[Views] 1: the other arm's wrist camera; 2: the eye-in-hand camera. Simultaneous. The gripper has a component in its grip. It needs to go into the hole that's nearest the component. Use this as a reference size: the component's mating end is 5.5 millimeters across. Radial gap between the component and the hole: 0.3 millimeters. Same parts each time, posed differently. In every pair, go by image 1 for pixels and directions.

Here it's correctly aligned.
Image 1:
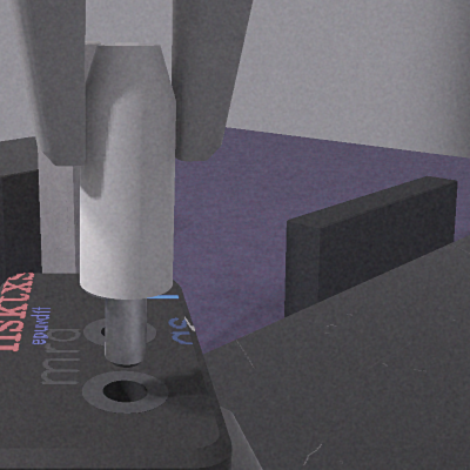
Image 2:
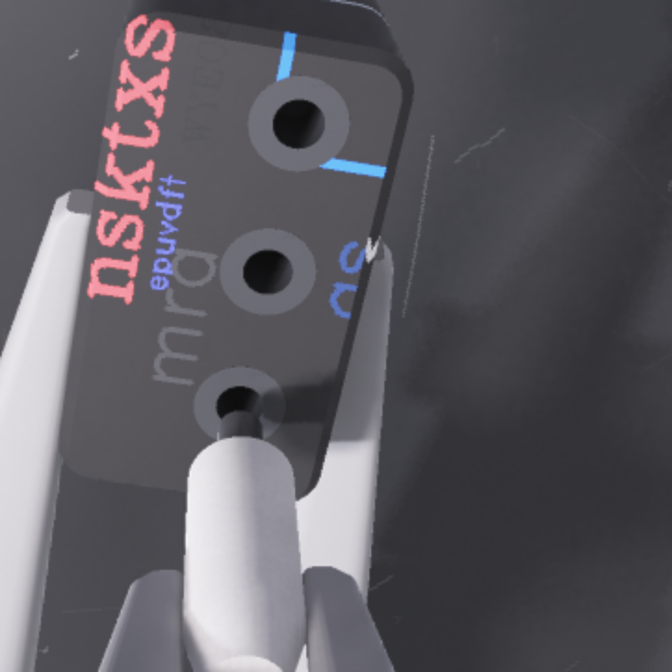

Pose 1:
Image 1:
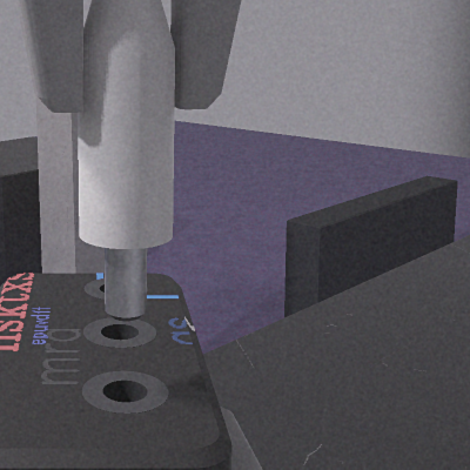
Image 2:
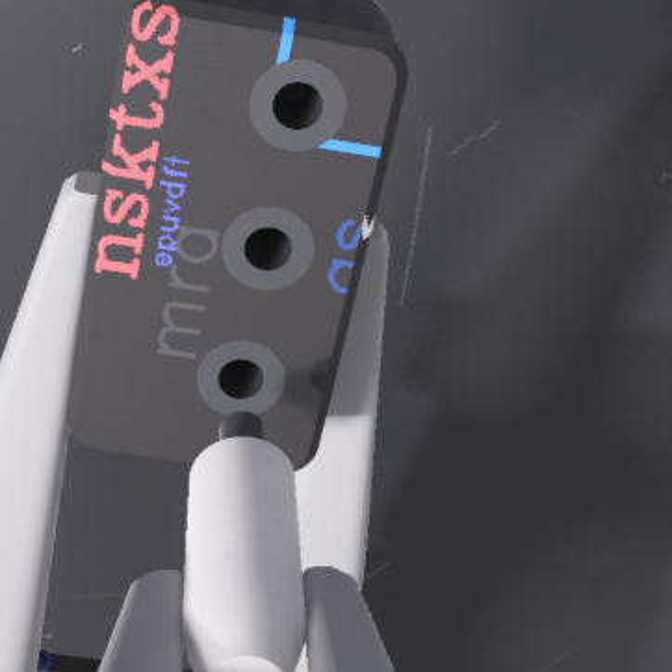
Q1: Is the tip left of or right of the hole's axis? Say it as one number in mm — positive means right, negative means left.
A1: 0.0

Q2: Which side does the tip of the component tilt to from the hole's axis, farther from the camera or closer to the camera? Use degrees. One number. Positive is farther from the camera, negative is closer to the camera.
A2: 0

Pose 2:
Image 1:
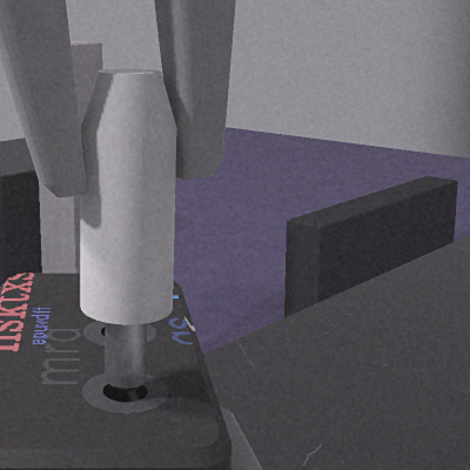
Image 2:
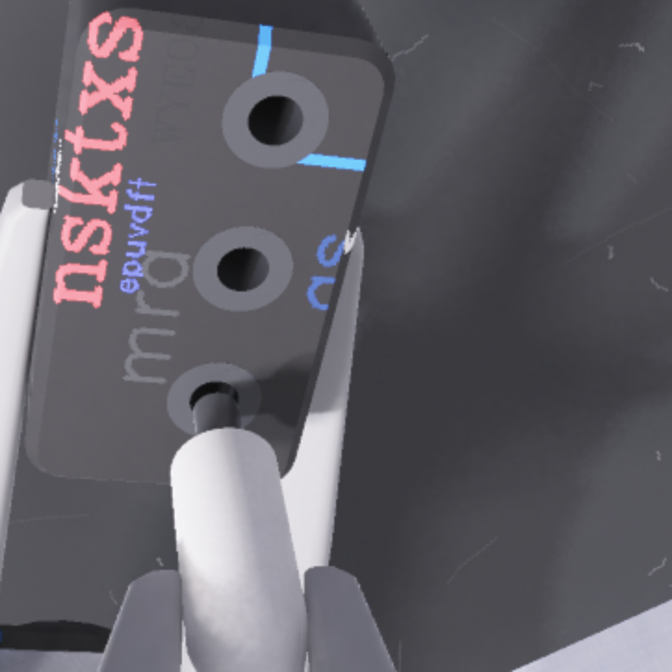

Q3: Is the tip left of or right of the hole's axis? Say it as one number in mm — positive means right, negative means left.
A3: 0.0

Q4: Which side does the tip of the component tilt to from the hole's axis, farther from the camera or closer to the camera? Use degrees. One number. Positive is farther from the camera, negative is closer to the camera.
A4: 0

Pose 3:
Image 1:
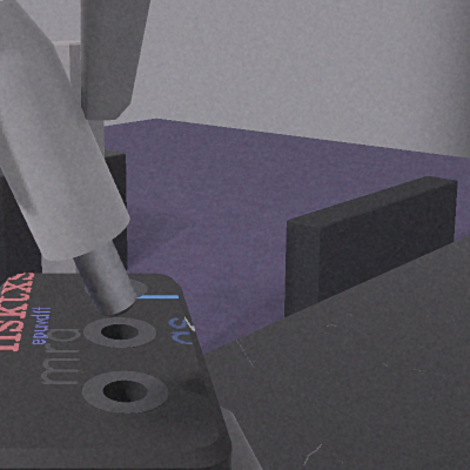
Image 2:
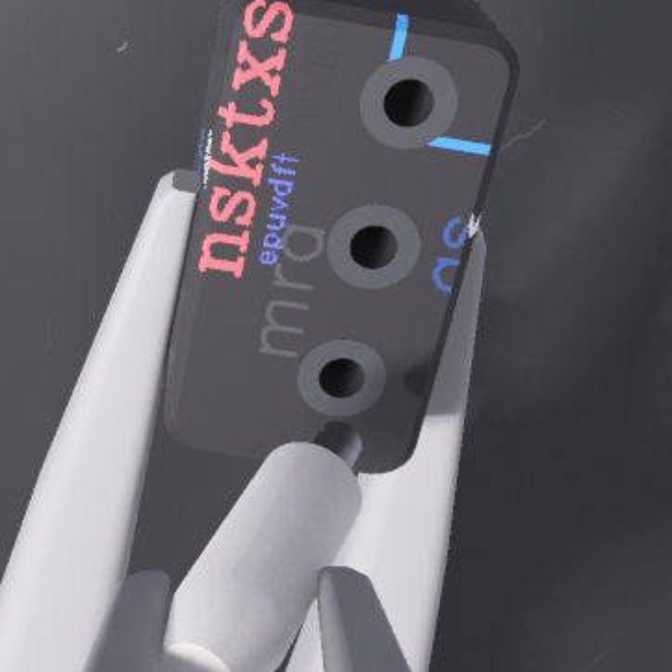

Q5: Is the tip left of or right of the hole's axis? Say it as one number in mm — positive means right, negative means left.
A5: -0.8

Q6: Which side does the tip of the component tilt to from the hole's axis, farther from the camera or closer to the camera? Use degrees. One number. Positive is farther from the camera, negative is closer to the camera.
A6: 5

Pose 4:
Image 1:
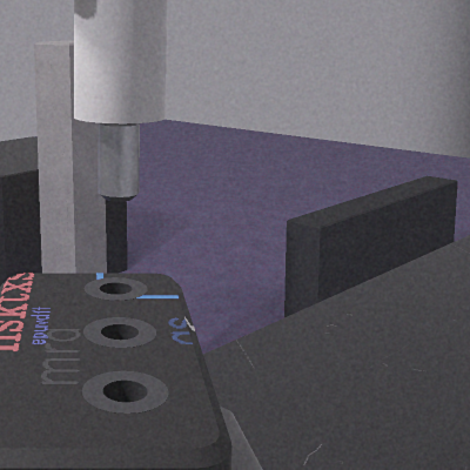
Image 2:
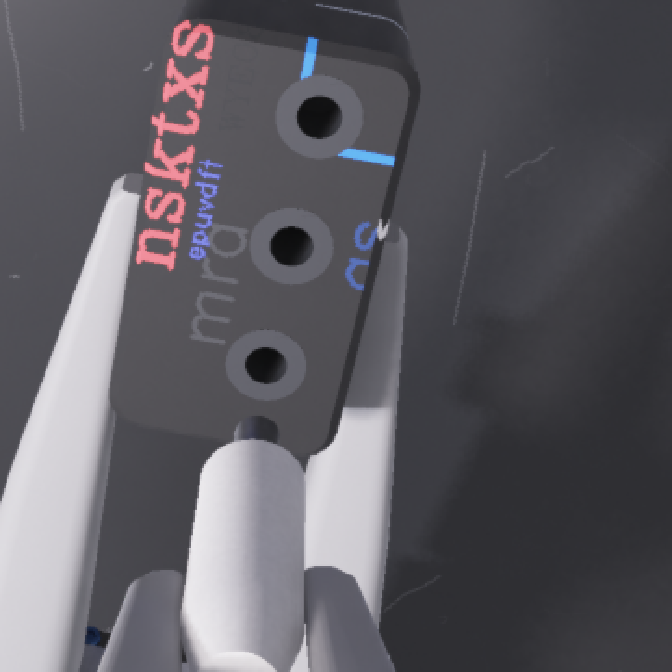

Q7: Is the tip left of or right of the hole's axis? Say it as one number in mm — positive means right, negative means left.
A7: -1.1

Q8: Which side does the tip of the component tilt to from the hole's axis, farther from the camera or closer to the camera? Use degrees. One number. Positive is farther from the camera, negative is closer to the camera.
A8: 0
